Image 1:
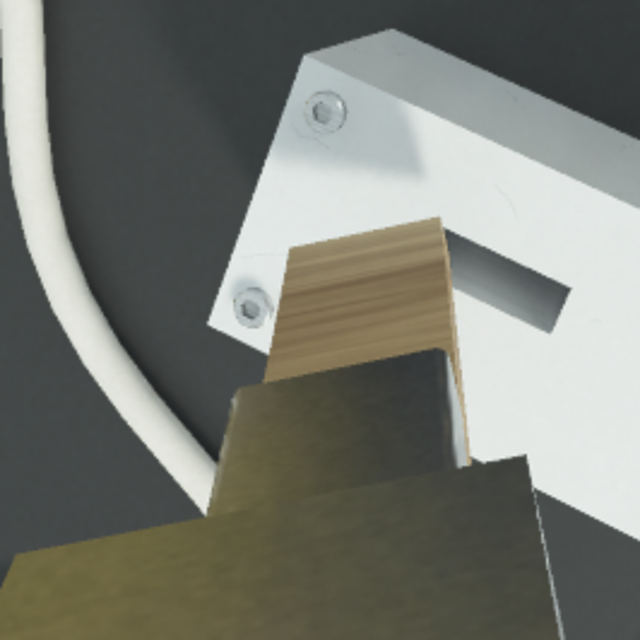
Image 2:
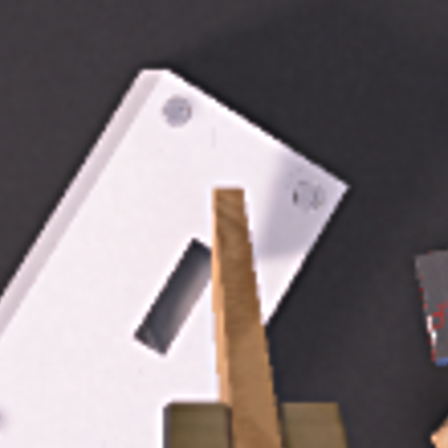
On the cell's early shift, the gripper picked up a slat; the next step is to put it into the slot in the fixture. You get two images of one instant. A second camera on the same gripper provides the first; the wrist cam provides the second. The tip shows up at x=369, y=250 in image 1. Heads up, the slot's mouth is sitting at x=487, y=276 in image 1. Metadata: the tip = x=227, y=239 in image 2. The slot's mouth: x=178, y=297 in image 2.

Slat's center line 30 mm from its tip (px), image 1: x=365, y=335
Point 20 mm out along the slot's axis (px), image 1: x=445, y=315
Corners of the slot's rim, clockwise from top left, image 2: x=193, y=236, x=225, y=256, x=164, y=357, x=131, y=337
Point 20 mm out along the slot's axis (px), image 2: x=196, y=320
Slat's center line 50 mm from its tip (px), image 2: x=243, y=399
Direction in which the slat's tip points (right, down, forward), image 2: [0.01, -0.29, 0.96]
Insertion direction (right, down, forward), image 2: [-0.14, -0.01, 0.99]
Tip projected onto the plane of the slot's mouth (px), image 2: x=216, y=231
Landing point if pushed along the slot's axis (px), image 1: x=393, y=234

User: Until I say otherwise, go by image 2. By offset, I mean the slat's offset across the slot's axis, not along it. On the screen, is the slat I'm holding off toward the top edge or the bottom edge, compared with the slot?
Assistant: top

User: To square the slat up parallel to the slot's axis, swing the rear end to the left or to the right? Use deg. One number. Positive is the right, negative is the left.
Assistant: 8

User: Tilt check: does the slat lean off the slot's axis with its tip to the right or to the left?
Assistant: Right

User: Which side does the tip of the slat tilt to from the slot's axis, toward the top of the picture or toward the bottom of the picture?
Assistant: Up

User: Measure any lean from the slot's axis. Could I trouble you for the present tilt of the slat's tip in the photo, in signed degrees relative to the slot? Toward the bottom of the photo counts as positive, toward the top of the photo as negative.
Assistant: -16°

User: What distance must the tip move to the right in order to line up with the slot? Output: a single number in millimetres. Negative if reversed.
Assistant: -6.9

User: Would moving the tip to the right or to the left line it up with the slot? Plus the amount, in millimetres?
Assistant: Left, 6.9 mm

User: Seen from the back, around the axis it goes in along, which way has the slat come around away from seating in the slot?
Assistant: Counterclockwise

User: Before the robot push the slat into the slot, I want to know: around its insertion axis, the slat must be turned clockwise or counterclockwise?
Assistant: Clockwise
